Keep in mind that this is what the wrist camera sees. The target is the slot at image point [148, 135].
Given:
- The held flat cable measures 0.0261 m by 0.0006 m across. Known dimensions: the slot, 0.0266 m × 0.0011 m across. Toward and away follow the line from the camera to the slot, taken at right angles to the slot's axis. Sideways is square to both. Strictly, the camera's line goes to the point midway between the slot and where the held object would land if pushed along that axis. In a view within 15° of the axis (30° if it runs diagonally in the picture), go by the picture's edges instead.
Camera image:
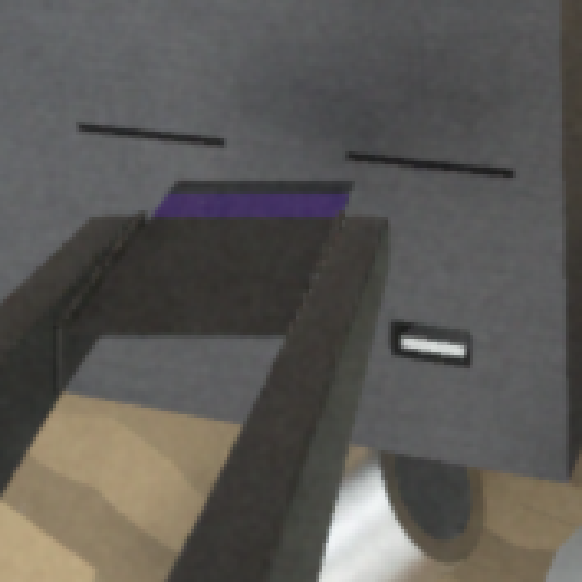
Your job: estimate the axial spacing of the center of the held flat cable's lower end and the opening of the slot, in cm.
0.64
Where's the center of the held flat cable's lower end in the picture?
[265, 182]
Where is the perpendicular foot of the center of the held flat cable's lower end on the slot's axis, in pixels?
[122, 152]
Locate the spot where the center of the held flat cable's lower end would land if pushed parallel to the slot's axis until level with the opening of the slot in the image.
[288, 163]
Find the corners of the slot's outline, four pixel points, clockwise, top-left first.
[77, 124], [222, 139], [222, 146], [77, 130]
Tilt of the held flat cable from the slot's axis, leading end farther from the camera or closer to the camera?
farther
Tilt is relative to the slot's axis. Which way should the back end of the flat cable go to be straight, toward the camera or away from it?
Away from the camera, by 11°.
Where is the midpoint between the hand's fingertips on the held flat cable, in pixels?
[242, 239]
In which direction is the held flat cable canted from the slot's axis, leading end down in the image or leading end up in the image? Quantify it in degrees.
10 deg up
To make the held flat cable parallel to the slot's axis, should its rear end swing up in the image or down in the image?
up
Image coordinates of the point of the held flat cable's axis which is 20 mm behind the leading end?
[222, 259]
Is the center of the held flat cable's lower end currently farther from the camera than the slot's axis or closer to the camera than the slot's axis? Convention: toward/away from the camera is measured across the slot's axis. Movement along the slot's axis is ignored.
closer
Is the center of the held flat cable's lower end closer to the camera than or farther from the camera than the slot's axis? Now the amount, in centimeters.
1.87 cm closer
